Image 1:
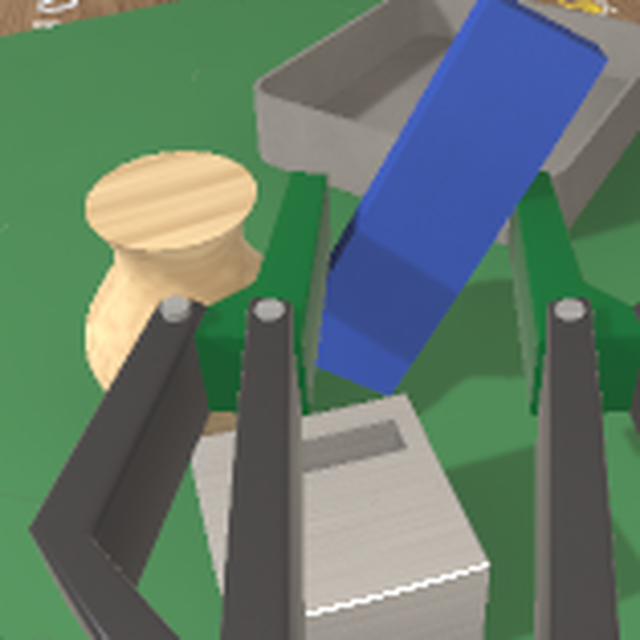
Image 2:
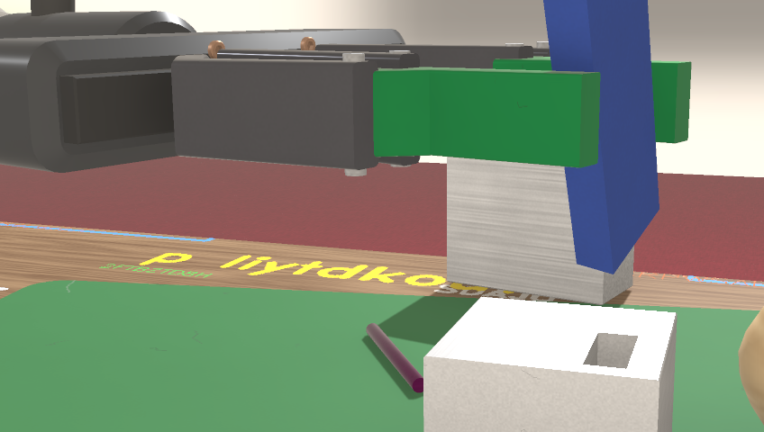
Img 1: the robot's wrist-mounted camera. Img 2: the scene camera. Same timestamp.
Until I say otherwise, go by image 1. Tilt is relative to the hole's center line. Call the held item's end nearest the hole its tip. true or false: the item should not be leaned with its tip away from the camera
false
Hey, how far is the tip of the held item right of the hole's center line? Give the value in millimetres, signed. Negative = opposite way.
-0.8
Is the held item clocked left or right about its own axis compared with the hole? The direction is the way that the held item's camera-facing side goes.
Left
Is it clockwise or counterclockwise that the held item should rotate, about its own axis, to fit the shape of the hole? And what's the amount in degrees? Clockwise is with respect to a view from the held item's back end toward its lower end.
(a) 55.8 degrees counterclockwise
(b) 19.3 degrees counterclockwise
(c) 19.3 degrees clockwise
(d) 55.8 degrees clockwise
b
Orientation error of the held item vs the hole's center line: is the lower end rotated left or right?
Left
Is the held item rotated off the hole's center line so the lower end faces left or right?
Left
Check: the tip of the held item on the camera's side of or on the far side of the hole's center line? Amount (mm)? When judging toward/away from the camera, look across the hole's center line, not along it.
Far side, 0.5 mm
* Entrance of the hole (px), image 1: (348, 446)
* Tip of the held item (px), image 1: (338, 361)
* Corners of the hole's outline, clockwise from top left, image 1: (290, 443), (393, 419), (407, 448), (300, 474)
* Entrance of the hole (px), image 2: (611, 349)
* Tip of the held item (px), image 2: (618, 236)
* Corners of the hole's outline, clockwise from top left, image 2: (598, 332), (638, 335), (626, 368), (582, 364)
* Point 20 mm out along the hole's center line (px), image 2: (614, 266)
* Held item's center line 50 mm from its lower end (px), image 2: (601, 48)
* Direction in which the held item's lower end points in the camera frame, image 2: [0.21, 0.76, 0.61]
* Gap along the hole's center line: 27.2 mm
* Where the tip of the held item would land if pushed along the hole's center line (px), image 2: (615, 349)
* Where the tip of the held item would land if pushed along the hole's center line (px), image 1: (345, 444)
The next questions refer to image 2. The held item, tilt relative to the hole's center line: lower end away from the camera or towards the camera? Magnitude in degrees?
Away, 29.2 degrees
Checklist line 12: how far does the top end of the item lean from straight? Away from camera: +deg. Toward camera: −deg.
-29.2°
